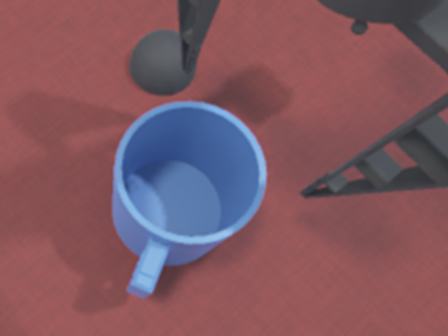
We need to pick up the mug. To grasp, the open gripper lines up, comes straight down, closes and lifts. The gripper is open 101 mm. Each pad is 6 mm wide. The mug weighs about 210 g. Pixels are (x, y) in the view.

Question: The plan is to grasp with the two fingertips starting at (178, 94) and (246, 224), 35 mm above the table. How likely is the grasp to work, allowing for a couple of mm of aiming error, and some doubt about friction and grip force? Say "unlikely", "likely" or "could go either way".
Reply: unlikely
